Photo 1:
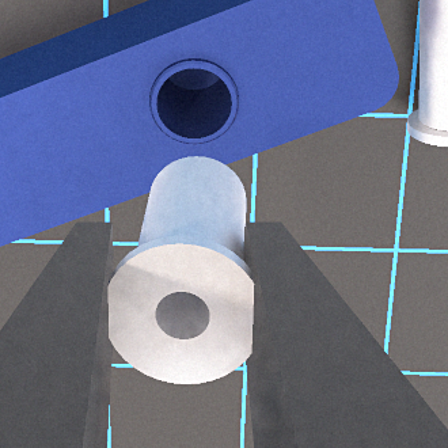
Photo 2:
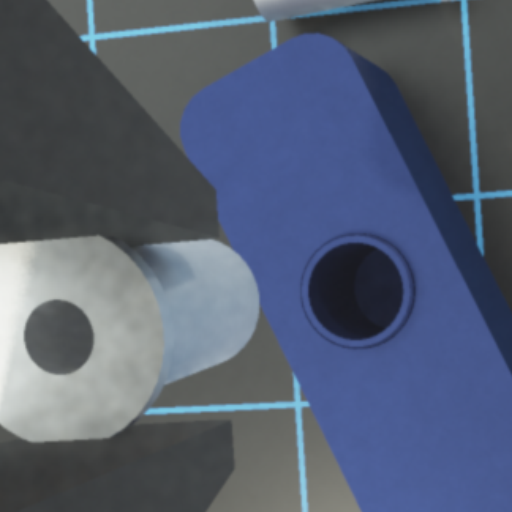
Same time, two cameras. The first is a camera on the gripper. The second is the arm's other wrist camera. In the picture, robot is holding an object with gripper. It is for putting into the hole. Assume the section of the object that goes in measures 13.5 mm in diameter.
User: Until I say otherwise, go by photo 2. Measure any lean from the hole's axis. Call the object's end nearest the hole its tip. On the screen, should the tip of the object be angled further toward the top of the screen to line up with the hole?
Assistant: No
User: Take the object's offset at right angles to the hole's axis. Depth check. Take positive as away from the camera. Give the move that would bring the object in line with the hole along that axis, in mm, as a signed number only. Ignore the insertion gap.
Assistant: -4.3
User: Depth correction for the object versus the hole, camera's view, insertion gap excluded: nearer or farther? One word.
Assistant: nearer
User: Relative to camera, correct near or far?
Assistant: Near
